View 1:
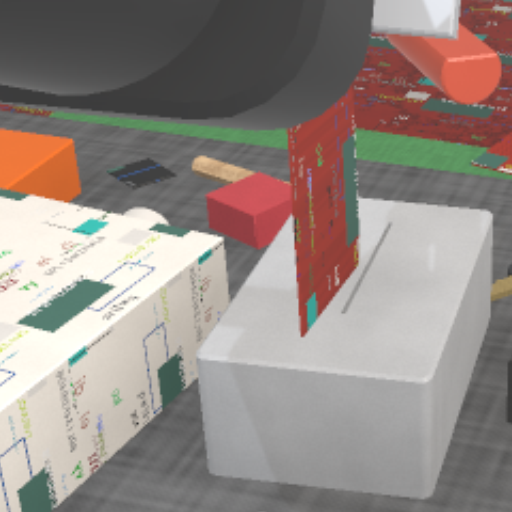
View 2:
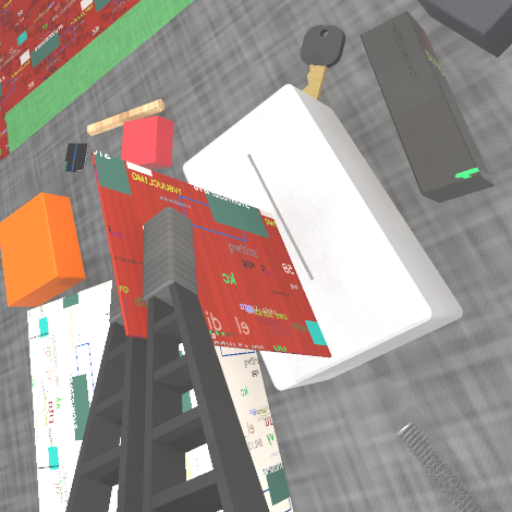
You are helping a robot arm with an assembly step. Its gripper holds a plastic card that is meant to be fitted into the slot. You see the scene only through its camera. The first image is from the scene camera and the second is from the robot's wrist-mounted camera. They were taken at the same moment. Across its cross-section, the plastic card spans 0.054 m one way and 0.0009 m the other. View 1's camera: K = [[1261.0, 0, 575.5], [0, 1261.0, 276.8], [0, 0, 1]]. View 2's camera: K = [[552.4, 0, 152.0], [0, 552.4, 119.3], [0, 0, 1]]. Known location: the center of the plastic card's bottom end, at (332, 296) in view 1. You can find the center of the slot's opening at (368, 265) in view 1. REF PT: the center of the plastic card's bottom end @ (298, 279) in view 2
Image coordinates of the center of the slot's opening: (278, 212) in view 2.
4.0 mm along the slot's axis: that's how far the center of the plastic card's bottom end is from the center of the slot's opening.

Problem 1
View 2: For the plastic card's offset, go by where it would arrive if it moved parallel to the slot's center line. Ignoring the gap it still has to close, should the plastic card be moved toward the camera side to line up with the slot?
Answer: No

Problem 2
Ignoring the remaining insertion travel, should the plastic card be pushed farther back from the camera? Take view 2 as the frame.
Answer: Yes.

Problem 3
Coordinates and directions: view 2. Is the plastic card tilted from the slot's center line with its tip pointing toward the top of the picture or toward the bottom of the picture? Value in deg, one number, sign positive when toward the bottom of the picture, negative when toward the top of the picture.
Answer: 5

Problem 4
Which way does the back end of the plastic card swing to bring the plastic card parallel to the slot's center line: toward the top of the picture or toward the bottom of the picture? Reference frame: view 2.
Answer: Down

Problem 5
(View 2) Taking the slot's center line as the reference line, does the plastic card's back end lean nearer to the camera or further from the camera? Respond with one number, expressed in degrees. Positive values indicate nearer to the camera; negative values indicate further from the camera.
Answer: -7

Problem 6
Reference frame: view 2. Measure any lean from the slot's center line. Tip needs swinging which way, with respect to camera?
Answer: Away from the camera.

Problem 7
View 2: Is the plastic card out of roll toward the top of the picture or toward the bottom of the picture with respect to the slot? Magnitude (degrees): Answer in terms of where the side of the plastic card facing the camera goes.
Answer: 0 degrees

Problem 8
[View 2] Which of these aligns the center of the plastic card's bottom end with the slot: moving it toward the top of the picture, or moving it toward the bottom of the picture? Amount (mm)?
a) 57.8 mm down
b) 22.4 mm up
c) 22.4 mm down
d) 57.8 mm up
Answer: b

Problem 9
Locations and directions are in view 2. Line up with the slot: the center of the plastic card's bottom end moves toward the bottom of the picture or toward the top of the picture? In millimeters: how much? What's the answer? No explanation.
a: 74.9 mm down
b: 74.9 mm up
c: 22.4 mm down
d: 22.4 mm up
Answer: d

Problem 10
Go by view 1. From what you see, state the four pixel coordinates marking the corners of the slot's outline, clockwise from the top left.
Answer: (387, 224), (391, 224), (346, 311), (341, 311)

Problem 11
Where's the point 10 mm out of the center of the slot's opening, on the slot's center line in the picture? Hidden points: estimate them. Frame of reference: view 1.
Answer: (367, 234)

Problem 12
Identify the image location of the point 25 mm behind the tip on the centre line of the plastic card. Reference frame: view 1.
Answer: (328, 208)

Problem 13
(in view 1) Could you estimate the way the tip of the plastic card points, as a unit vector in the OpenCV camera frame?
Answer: [-0.02, 0.93, 0.36]

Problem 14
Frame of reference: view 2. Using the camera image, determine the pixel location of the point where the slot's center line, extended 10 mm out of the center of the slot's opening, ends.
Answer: (264, 209)

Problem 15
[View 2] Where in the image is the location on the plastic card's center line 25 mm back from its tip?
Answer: (254, 268)

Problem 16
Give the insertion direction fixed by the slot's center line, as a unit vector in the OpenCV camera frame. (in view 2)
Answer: [0.66, 0.24, 0.72]

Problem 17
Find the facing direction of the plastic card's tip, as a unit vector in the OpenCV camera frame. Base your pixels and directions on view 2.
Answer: [0.73, 0.32, 0.61]

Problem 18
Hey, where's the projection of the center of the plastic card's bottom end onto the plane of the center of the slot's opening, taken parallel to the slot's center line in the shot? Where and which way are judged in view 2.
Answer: (303, 279)

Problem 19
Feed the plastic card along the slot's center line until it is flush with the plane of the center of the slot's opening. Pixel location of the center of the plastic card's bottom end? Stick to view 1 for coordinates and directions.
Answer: (333, 309)
